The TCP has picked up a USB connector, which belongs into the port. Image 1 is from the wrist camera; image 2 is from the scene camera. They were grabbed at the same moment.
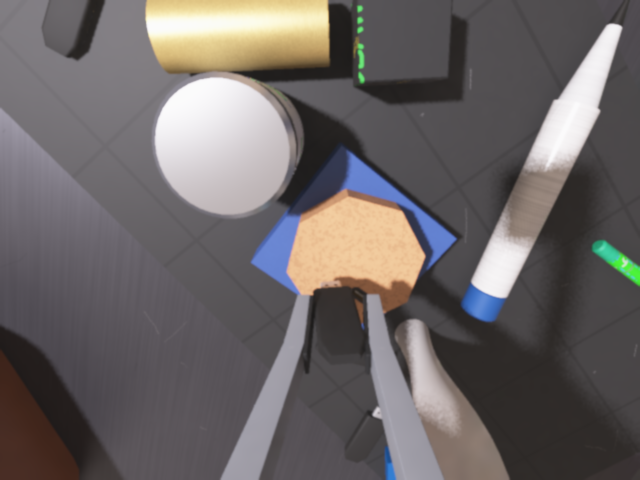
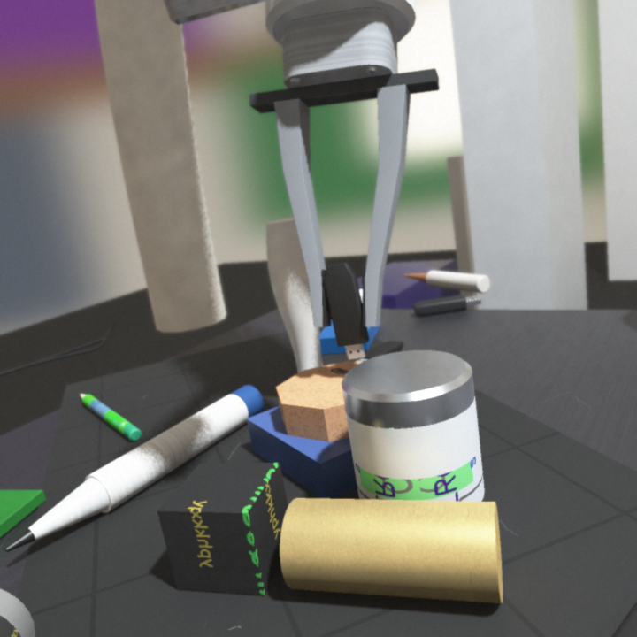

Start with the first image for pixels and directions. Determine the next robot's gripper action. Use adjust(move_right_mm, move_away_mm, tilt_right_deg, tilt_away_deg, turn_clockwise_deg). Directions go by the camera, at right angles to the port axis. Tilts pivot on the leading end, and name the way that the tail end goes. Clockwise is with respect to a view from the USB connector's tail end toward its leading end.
adjust(12.1, 12.9, -4, -4, 40)
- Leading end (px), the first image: (330, 283)
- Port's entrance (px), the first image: (361, 296)
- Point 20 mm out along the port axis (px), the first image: (365, 320)
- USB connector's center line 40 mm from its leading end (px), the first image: (343, 349)
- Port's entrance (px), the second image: (339, 371)
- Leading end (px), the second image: (356, 358)
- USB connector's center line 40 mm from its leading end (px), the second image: (338, 273)
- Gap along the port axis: 10.4 mm
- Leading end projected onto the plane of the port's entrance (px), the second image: (359, 378)
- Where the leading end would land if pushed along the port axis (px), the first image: (330, 272)
